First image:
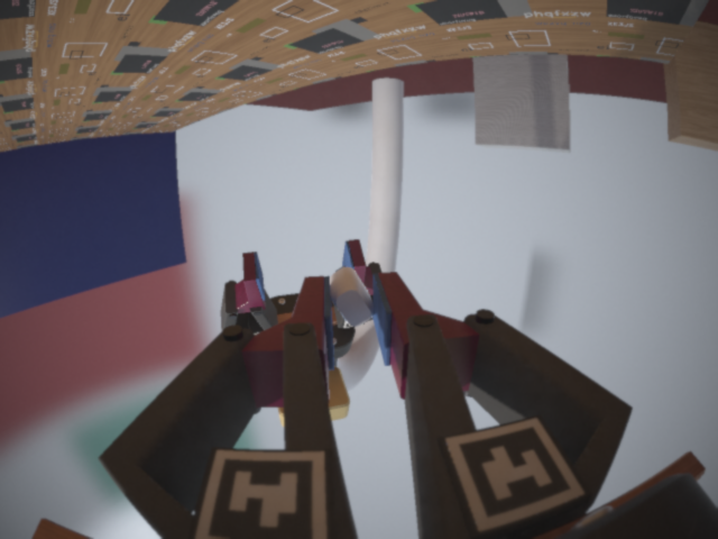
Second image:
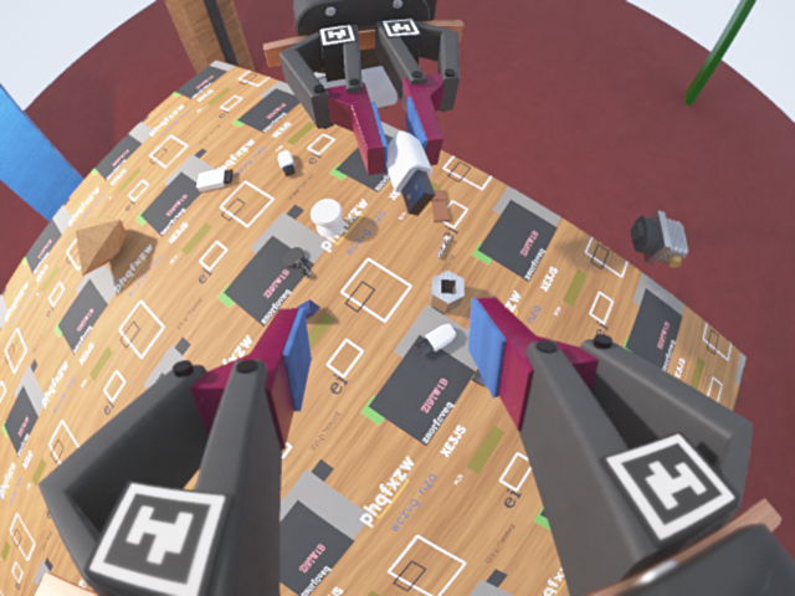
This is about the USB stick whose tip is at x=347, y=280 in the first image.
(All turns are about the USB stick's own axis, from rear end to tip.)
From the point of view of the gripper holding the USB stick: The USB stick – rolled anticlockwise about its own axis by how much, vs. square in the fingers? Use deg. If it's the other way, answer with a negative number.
30
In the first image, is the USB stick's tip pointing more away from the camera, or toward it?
Away
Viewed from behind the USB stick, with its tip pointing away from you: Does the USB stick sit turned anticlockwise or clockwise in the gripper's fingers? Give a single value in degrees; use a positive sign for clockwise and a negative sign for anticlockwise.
-30
